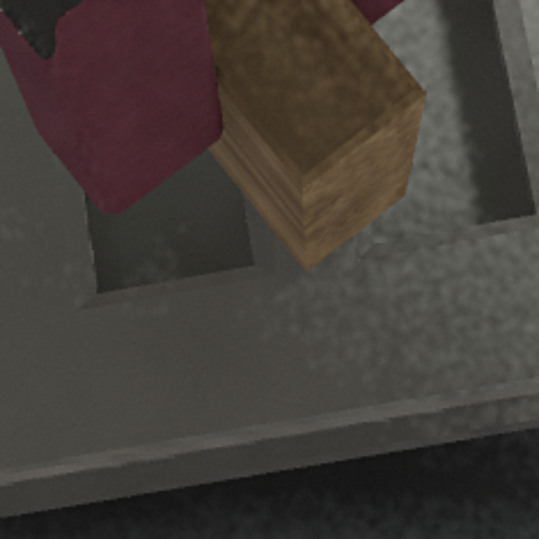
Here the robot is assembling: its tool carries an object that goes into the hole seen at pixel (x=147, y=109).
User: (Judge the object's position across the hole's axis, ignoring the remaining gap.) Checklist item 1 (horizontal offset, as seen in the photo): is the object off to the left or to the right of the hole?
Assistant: Right
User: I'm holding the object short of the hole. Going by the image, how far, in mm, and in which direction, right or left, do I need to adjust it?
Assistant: 8.0 mm, left
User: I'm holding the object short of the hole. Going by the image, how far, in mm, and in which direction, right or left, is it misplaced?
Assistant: 8.0 mm, right
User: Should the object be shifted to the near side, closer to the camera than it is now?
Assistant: No
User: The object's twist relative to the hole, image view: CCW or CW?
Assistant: CCW
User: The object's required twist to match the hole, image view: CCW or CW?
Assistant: CW
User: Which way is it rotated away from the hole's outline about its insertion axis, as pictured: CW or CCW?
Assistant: CCW
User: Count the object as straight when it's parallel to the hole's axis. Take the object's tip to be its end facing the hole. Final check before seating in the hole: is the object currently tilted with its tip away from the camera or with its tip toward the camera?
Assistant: It is tilted with its tip 7° away from the camera.
